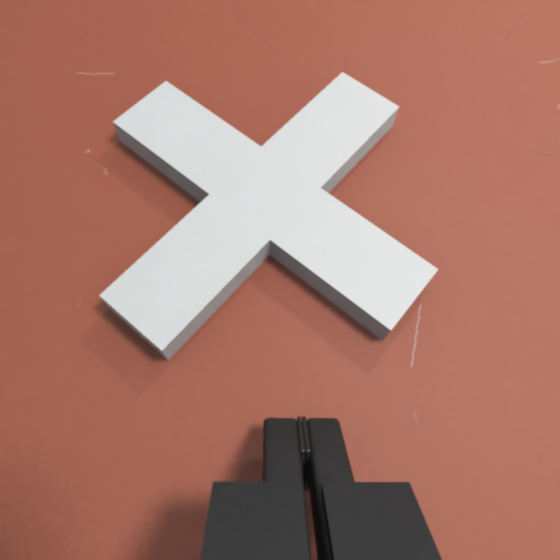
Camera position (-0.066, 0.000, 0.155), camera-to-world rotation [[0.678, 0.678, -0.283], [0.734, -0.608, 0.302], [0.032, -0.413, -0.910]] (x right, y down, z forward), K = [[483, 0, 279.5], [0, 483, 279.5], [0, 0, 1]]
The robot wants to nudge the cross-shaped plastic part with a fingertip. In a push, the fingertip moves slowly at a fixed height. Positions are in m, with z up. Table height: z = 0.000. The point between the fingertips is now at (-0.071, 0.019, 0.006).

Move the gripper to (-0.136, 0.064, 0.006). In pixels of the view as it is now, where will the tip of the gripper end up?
(265, 210)

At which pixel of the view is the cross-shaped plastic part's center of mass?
(265, 199)

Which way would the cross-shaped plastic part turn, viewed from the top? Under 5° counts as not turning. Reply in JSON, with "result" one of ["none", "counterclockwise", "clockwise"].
{"result": "none"}
